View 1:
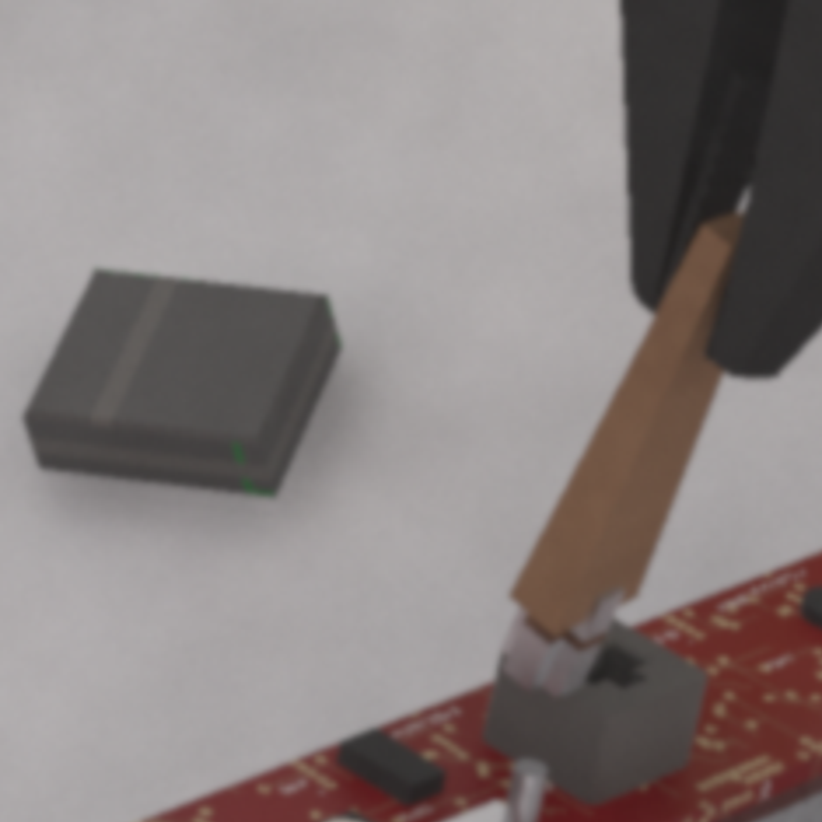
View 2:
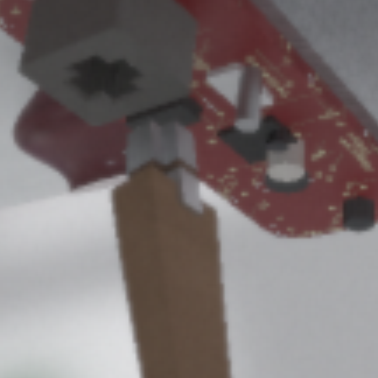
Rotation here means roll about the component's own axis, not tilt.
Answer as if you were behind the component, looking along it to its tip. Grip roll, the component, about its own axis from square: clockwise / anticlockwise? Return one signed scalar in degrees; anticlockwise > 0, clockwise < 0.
22
